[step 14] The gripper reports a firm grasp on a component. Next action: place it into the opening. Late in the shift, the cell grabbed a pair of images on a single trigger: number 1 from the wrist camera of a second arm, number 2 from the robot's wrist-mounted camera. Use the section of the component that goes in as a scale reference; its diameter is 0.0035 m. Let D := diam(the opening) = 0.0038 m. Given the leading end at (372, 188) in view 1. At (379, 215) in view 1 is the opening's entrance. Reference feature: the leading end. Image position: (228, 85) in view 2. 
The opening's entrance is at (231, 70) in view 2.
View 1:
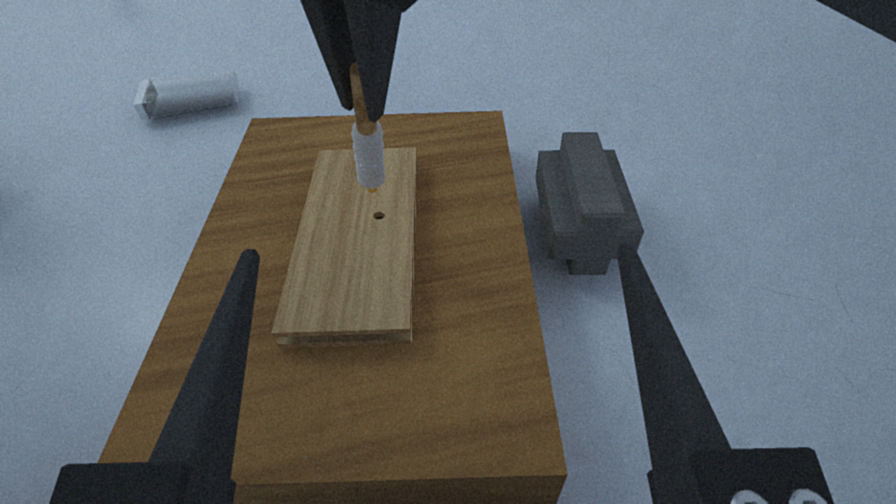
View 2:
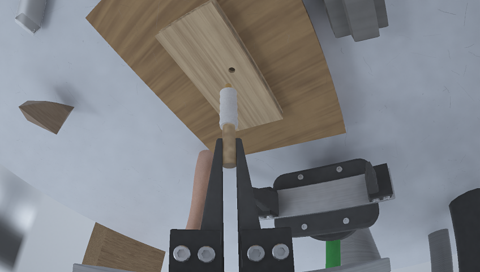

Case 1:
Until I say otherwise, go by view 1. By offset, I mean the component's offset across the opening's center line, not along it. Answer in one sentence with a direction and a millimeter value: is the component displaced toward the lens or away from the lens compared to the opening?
It is displaced 0.9 mm toward the lens.
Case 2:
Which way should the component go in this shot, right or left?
It should go right.
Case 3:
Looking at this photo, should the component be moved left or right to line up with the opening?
It should be moved right.
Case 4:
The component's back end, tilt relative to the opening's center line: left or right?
right
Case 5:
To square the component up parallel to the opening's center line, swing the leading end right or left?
right
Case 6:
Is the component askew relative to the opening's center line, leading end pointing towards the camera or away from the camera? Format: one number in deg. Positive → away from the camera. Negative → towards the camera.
12
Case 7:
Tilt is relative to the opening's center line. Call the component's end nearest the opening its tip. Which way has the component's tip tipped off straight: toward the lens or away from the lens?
Away from the lens, by 12°.
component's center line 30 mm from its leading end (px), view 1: (365, 116)
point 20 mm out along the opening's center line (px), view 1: (371, 167)
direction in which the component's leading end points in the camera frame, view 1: [-0.06, 0.54, 0.84]
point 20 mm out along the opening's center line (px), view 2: (225, 93)
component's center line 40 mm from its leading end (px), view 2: (229, 154)
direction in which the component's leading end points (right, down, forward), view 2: [-0.02, -0.86, 0.51]
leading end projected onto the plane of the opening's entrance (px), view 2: (231, 72)
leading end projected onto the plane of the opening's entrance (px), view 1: (377, 217)
